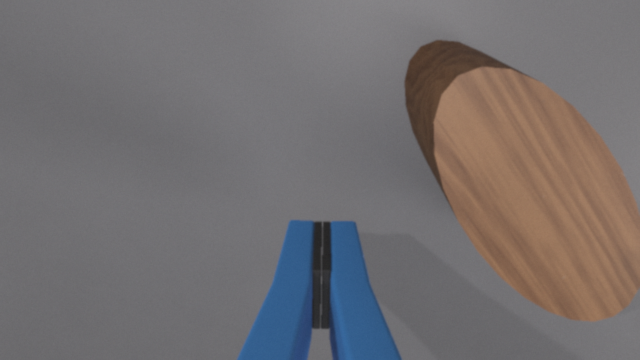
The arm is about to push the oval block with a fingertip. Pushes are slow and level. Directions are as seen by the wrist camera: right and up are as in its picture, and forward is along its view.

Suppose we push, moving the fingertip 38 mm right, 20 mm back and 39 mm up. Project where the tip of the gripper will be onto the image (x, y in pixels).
(463, 114)

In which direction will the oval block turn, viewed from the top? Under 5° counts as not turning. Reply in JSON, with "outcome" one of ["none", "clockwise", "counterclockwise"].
{"outcome": "clockwise"}
